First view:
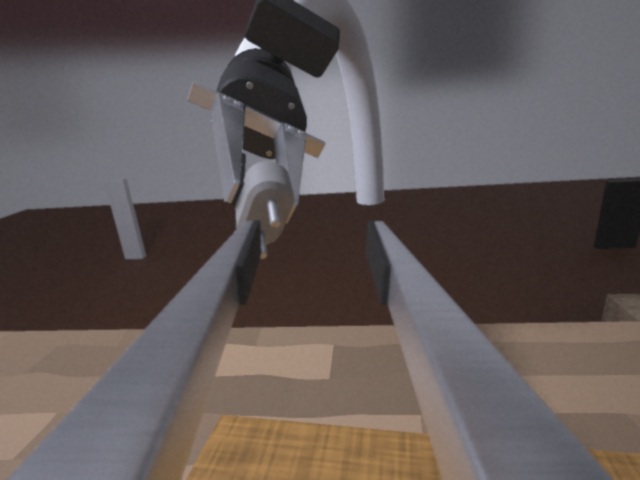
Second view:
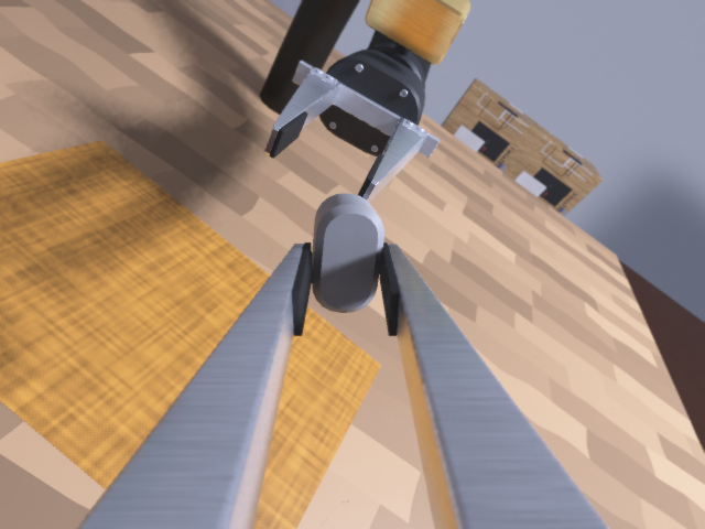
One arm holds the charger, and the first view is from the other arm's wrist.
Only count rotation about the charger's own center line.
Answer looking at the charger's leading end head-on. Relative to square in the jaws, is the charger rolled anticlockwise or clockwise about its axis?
anticlockwise
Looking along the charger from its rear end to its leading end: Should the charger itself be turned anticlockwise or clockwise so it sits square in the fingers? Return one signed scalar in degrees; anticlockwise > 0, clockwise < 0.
6
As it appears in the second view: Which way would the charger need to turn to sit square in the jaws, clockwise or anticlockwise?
anticlockwise
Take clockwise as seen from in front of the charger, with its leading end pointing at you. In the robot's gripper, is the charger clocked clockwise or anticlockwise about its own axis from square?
anticlockwise
